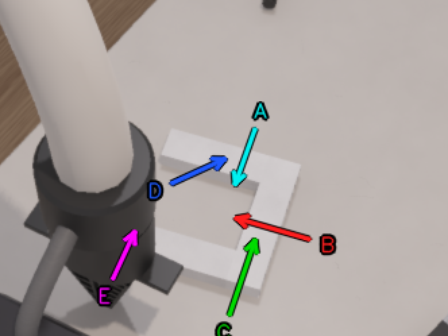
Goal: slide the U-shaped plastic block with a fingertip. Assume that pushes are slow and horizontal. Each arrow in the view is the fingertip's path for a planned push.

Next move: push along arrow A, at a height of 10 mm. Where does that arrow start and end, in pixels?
From (254, 129) to (235, 183)

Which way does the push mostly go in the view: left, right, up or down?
down

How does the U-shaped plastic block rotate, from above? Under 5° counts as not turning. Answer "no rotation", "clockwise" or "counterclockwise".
no rotation
